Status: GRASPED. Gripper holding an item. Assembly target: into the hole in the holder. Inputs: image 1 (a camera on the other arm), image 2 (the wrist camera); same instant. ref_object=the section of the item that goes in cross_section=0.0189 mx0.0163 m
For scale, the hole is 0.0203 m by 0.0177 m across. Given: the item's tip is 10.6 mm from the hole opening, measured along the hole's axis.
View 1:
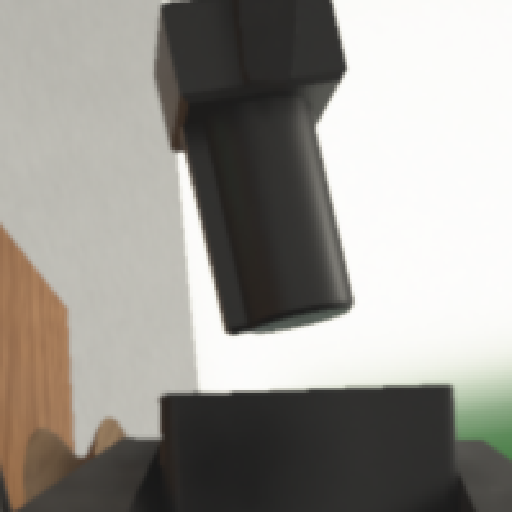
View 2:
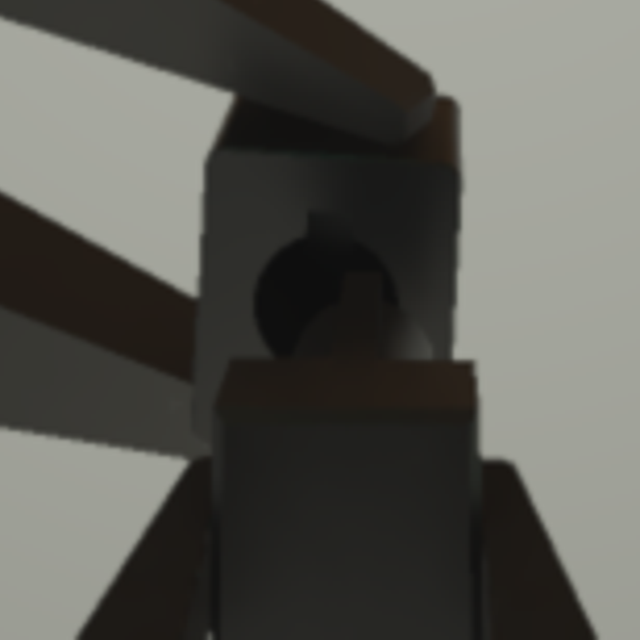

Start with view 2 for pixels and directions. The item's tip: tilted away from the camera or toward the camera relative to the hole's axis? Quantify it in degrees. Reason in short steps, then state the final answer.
Tip at (363, 371)
30 mm back along its center line: (352, 491)
If it were straight, that would be at (343, 550)
The difference has a component of 56.7 px toward the camera
At about 10.77 px/mm, that's 56.7 / 10.77 = 5.3 mm
Its tail end leans asin(5.3 / 30) = 10° that way, so its tip points away from the camera
So: 10° away
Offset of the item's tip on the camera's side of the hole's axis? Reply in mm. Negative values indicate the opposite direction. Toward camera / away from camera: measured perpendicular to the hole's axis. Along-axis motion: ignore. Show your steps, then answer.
View 2: tip at (363, 371), hole at (325, 306)
View 1: tip at (301, 322), hole at (297, 396)
Let g be the gap along the axis, d the offset away from view 2's camera, and s the offset to the right in view 2
s ≈ 5.5 mm
In view 2 it looks 5.7 mm out along the axis: 0.46 g + 0.89 d - 0.03 s = 5.7
In view 1 it looks 10.3 mm out along the axis: 1.0 g - 0.06 s = 10.3
Solving: g = 10.6 mm, d = 1.1 mm
So: -1.1
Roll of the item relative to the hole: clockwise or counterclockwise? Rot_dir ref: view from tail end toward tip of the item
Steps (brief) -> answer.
Across its tip, its midline runs from (300, 370) to (426, 371)
Matched to the hole, that would run from (300, 366) to (426, 375)
So it's rolled about 3° counterclockwise
So: counterclockwise
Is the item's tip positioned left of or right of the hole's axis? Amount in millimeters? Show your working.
Tip at (363, 371), hole at (325, 306)
Gap along the axis ≈ 10.6 mm
Pushed straight in, it lands at (369, 322)
Its miss has a component of 45.2 px right
Scale that way ≈ 8.28 px/mm
Offset = 45.2 / 8.28 = 5.5 mm
So: 5.5 mm right
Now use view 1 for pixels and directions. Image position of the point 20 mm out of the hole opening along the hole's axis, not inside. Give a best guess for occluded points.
(290, 248)
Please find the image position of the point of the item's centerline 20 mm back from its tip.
(270, 182)
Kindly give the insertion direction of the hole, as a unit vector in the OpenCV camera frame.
[0.04, 1.00, -0.01]
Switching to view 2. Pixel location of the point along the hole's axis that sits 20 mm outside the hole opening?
(309, 400)
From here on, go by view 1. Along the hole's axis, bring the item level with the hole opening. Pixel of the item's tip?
(304, 397)
